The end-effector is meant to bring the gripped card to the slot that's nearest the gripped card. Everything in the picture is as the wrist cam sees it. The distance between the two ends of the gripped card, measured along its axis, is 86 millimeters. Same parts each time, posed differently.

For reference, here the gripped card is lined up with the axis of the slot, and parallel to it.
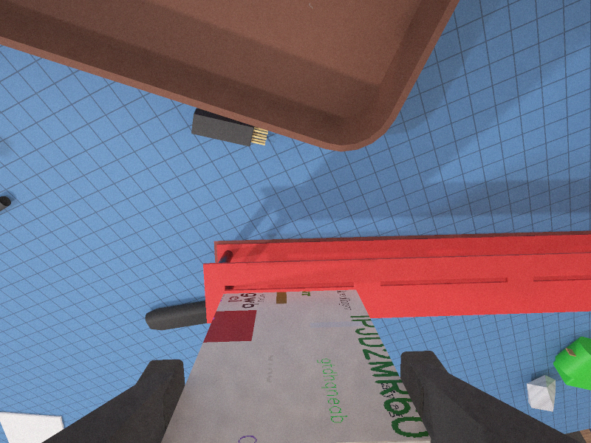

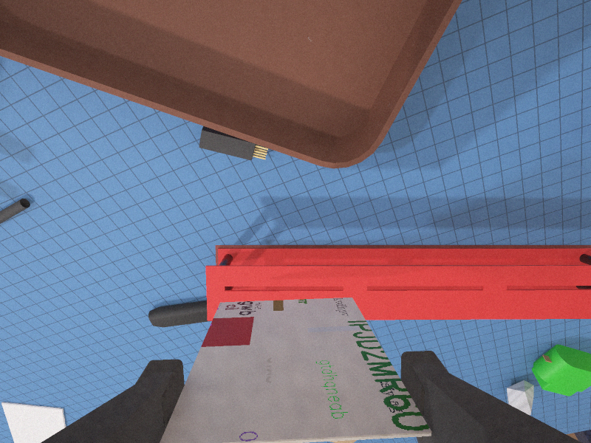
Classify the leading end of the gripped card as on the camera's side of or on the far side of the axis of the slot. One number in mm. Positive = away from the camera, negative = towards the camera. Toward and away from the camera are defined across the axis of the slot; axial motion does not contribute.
-2.8
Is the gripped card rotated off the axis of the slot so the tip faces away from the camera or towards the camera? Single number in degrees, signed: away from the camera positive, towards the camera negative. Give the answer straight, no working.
2
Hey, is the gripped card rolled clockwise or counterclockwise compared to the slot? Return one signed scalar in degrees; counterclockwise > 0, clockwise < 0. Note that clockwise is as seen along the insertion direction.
2
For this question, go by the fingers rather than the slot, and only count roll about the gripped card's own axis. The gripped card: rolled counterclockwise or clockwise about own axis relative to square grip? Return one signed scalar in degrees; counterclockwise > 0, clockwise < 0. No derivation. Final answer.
0
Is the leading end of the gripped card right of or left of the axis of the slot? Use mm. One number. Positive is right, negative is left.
1.1
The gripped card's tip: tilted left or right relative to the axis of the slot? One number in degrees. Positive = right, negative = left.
-1
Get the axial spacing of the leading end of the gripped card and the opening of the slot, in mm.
22.9 mm

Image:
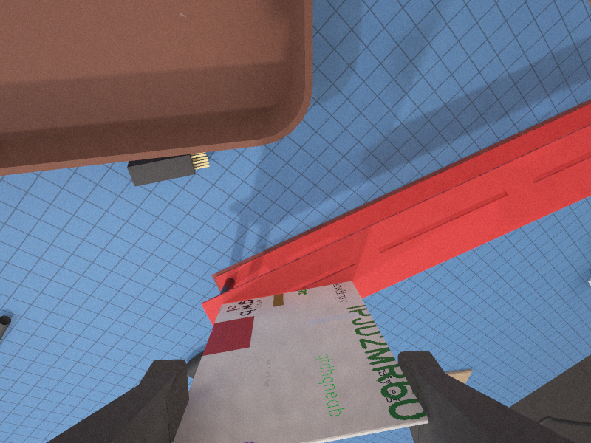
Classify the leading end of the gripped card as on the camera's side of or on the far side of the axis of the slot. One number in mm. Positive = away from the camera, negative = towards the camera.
1.0
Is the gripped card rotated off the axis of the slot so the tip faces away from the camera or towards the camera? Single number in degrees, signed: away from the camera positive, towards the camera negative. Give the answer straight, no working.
0
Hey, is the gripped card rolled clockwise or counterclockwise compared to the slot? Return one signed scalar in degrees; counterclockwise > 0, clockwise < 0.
-15
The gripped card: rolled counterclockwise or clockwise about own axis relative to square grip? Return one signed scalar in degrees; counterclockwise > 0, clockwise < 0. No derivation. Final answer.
9
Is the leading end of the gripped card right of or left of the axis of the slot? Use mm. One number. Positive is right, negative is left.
-2.3
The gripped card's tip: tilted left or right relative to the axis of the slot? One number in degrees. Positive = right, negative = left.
0
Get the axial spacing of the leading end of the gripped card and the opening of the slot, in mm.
0.4 mm

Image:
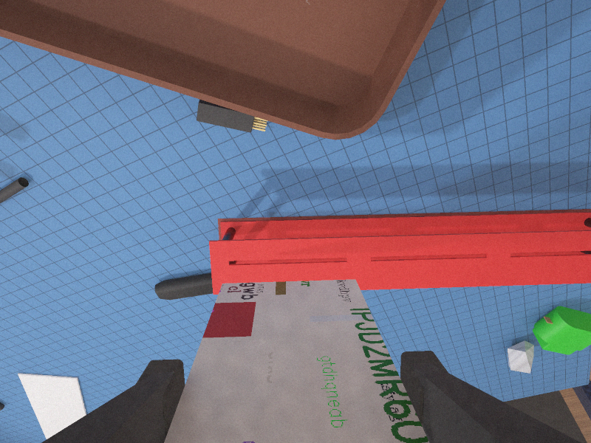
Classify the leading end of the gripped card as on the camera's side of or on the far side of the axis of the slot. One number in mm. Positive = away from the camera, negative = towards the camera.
-0.6
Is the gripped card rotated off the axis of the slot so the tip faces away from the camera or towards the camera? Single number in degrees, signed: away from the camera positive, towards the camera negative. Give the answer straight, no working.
0
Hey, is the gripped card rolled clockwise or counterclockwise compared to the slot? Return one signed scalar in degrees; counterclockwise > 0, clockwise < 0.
0
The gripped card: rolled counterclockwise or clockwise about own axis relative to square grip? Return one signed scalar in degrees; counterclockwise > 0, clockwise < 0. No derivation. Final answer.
0
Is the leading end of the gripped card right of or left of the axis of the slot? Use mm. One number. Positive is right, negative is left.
0.2
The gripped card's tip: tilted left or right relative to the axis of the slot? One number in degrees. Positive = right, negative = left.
0
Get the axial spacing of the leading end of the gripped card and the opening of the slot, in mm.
25.6 mm

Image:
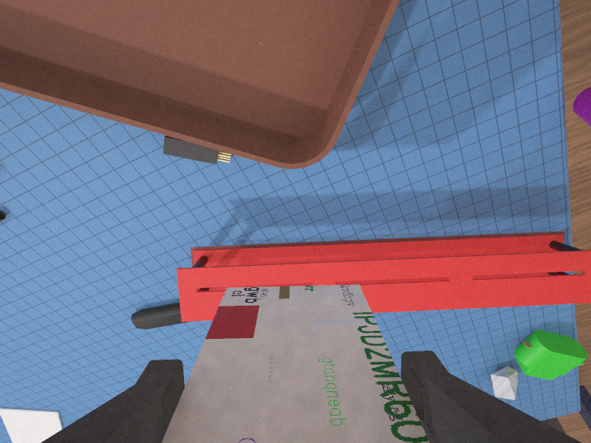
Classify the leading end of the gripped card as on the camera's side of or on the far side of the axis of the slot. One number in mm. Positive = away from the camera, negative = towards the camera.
-11.8
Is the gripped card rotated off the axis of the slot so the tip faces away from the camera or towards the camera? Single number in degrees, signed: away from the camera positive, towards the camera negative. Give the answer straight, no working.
-2
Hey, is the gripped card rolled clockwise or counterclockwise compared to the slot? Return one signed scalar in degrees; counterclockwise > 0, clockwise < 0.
-1
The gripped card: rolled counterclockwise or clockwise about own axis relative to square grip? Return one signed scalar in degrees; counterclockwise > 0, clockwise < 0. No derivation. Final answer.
0
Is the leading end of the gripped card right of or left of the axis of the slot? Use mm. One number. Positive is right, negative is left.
16.9
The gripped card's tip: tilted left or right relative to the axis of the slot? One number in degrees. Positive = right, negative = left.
1
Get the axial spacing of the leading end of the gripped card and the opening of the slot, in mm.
27.8 mm

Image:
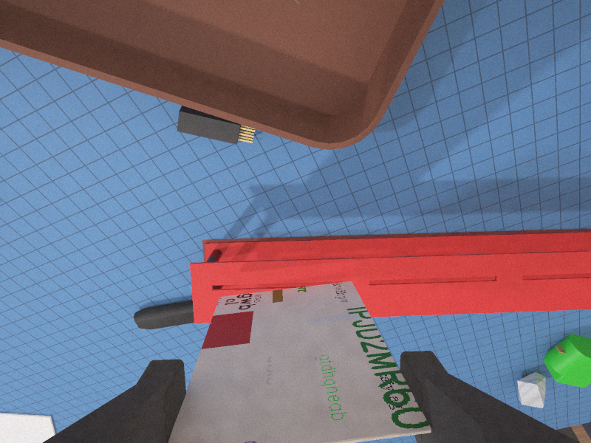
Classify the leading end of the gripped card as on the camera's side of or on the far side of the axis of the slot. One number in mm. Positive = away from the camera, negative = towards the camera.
-0.5
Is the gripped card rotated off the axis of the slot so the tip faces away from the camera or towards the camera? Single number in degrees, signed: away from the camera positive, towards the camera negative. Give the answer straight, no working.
-1
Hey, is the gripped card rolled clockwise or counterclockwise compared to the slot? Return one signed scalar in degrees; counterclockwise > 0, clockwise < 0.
5
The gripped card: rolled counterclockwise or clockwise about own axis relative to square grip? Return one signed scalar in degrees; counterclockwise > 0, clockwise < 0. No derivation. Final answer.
5
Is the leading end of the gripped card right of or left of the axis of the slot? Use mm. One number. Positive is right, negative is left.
3.4
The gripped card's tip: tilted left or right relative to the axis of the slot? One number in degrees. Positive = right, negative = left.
-1
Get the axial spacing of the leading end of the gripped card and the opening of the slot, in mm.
6.1 mm

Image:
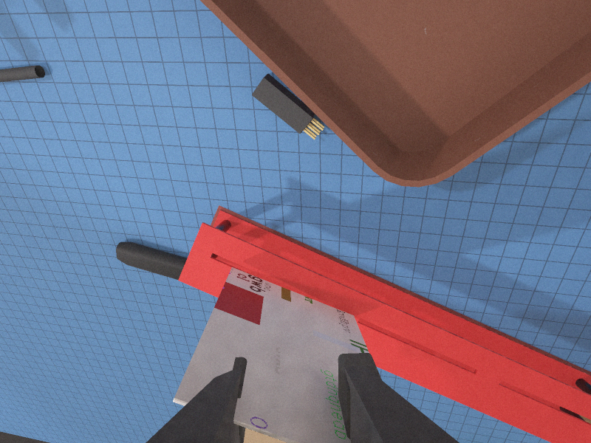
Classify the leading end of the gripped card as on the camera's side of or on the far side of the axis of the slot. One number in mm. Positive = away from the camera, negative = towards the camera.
2.3
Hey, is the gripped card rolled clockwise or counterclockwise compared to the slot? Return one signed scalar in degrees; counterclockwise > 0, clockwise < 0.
1
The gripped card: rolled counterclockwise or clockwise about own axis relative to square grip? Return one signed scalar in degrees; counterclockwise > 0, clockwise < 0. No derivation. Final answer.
-24
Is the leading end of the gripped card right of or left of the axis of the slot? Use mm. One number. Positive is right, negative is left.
8.7
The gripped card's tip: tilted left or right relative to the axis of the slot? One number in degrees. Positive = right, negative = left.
-3
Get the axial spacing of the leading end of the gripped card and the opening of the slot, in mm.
1.4 mm
